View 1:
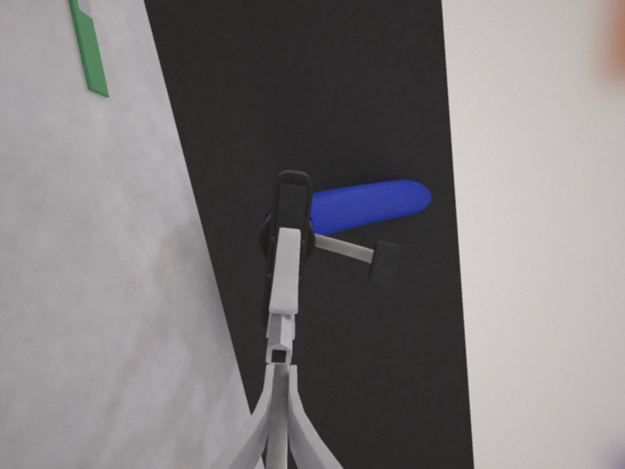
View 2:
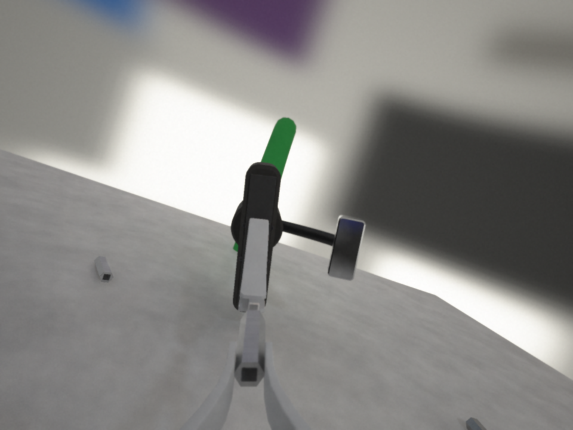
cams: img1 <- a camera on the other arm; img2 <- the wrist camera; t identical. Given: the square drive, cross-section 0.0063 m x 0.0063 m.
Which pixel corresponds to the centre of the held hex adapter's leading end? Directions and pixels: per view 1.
(278, 356)
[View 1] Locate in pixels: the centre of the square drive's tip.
(281, 369)
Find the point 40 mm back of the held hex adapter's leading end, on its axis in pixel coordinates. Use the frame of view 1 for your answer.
(281, 318)
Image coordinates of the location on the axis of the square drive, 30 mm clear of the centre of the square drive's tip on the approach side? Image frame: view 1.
(283, 335)
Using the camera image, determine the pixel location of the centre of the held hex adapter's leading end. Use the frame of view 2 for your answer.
(252, 319)
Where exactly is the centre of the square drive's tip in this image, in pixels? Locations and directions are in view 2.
(253, 308)
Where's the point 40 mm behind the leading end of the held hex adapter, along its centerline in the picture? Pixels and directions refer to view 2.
(249, 366)
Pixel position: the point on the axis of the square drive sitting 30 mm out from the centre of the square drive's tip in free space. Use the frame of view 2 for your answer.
(251, 337)
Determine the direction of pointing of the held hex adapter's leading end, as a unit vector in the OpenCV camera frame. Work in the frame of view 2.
[-0.07, -0.21, 0.98]
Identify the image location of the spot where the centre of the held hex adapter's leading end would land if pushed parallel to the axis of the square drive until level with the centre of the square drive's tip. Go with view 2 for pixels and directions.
(253, 310)
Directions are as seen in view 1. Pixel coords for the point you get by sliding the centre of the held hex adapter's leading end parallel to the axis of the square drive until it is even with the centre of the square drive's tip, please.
(278, 369)
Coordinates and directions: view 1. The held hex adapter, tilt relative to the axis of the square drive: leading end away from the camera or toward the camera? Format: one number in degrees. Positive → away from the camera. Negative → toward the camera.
0
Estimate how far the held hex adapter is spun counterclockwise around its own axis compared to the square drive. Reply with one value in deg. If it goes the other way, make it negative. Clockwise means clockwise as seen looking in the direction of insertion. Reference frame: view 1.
3
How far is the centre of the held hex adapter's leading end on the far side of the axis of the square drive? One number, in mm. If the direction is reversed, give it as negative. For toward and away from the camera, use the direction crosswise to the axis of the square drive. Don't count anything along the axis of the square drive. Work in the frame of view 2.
1.5
